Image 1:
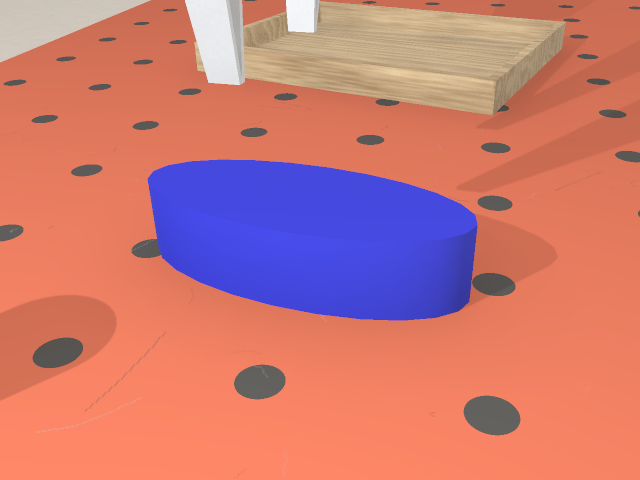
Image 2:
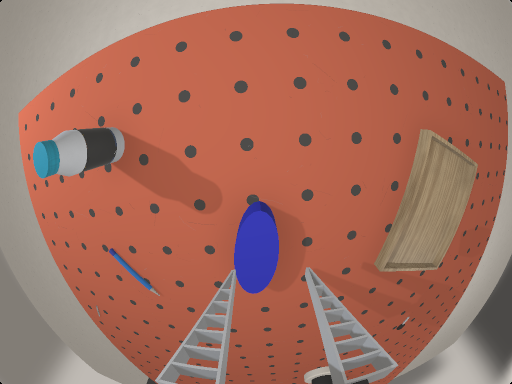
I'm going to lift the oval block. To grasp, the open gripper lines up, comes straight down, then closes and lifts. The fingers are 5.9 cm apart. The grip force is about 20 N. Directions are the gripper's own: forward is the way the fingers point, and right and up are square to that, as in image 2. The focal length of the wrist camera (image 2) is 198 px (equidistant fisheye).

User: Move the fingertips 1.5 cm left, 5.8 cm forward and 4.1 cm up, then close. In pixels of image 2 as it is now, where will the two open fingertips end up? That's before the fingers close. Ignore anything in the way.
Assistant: (224, 204) and (282, 203)

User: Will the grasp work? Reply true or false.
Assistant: false
